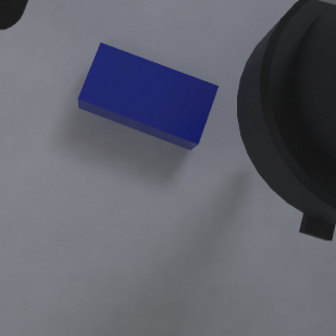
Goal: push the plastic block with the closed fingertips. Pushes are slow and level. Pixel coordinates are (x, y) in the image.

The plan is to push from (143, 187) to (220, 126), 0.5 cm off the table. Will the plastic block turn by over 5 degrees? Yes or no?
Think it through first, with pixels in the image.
In the image, it goes mostly right.
The center of mass is at (146, 97).
The push's line passes below the center of mass.
Pushing right, below the center of mass, turns it counterclockwise.
Answer: Yes
